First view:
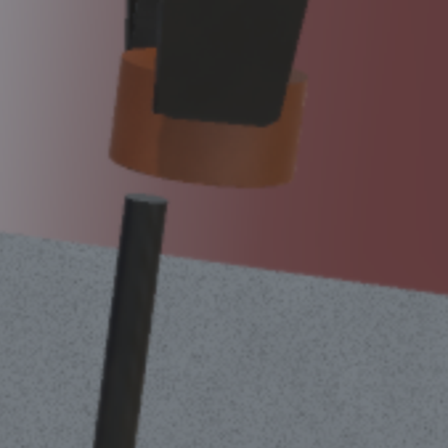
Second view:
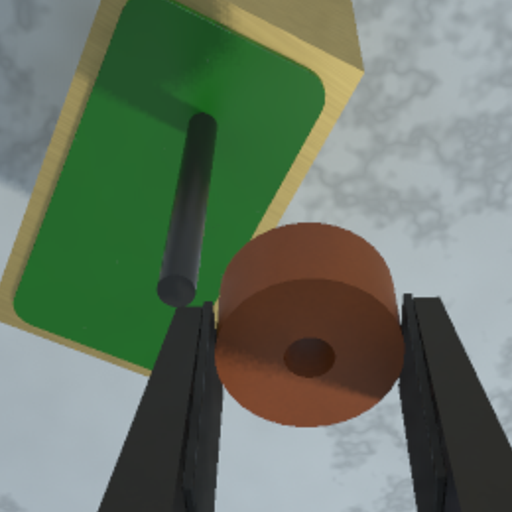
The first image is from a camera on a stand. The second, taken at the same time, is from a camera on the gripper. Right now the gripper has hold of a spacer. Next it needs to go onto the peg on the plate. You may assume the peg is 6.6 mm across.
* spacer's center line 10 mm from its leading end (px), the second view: [308, 336]
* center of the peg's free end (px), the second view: [176, 291]
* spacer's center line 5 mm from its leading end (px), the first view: [205, 134]
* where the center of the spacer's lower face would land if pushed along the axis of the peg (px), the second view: [305, 266]
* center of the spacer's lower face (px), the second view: [306, 298]
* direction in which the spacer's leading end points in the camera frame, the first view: [-0.10, 0.95, 0.29]

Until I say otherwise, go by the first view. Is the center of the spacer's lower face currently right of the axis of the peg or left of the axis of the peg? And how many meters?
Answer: 0.007 m right
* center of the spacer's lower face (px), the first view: [200, 167]
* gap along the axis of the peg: 0.009 m

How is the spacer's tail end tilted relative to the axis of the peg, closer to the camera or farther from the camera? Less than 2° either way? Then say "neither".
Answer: neither

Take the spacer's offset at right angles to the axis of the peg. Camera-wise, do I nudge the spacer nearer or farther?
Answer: farther

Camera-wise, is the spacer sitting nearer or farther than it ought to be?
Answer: nearer
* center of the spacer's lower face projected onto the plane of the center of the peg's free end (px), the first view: [192, 229]
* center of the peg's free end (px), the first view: [146, 198]

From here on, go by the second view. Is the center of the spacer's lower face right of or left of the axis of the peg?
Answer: right

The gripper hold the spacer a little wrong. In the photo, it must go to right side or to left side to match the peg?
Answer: Left side
